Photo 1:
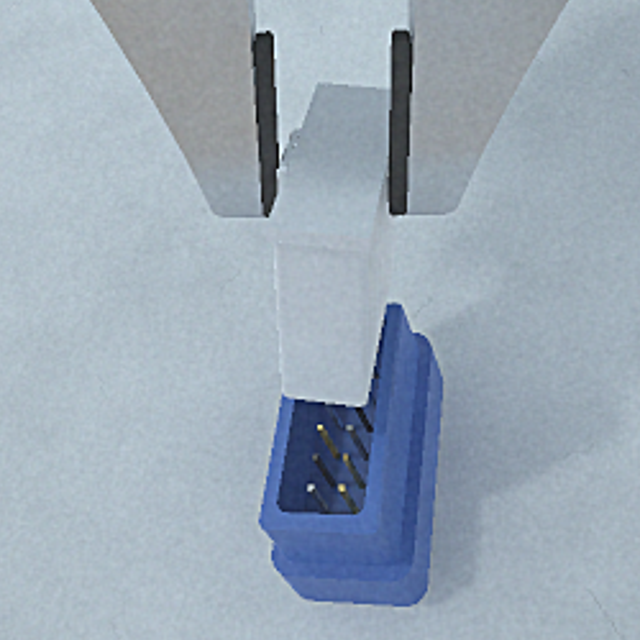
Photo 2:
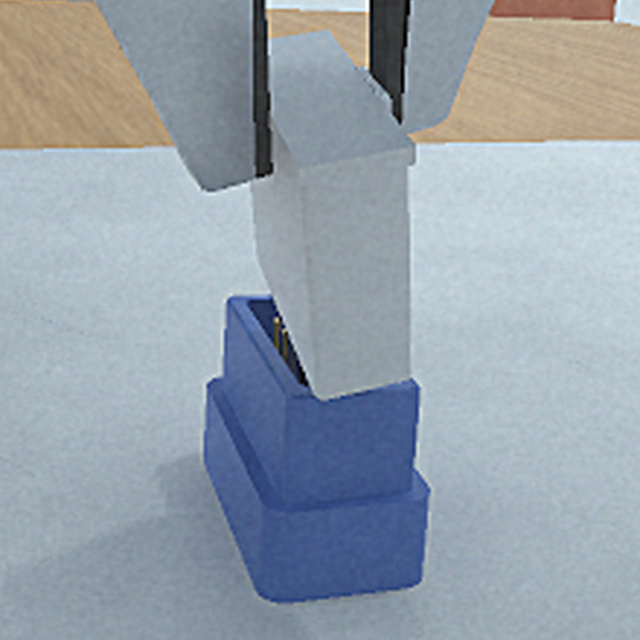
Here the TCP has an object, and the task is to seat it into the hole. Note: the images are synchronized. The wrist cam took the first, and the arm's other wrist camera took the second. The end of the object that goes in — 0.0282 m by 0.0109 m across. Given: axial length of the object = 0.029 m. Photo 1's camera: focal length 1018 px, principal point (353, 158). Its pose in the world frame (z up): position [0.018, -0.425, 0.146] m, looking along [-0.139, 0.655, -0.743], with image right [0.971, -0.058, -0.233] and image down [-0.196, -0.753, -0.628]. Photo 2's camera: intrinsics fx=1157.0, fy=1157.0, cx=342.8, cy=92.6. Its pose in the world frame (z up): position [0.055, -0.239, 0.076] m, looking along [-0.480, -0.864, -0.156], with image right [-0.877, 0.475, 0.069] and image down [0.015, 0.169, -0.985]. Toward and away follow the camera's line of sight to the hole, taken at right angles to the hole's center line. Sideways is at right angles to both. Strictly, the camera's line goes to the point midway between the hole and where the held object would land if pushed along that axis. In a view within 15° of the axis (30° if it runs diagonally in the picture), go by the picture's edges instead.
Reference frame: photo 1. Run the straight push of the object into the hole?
Not yet. Swing the object's top 18° to the left and 7° toward the viewer, pivoting on its bottom. Move the object 6.2 mm to the left and 7.1 mm toward the viewer. Then slide it straight in.
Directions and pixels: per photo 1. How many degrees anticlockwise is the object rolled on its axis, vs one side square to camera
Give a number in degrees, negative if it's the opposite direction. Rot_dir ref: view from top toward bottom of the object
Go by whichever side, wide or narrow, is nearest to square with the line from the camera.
-10
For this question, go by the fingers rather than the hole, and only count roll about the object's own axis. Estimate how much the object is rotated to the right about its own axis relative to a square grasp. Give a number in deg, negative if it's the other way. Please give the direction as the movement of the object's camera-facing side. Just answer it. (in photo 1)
-11
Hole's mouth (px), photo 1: (334, 407)
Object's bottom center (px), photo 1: (342, 323)
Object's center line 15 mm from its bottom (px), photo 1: (341, 239)
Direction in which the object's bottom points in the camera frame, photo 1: [0.00, 0.80, 0.60]
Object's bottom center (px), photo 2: (329, 313)
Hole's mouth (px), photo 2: (315, 337)
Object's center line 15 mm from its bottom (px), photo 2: (322, 203)
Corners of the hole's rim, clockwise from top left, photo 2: (243, 299), (326, 296), (400, 381), (301, 387)
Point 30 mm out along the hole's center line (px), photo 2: (331, 99)
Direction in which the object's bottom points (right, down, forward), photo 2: [0.04, 0.89, 0.45]
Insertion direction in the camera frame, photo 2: [-0.07, 0.99, 0.16]
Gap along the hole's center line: 6.5 mm
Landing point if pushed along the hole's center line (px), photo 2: (325, 367)
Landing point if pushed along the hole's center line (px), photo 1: (353, 346)
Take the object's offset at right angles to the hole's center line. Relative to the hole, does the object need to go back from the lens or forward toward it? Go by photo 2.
Back from the lens, 9.3 mm.
